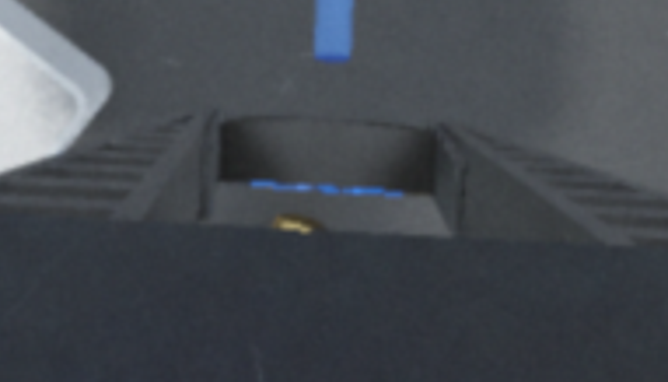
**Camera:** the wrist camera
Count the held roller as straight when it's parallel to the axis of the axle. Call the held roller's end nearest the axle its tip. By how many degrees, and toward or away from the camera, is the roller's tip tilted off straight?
3 degrees, toward the camera.
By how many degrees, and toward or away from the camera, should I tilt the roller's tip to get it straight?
3 degrees, away from the camera.
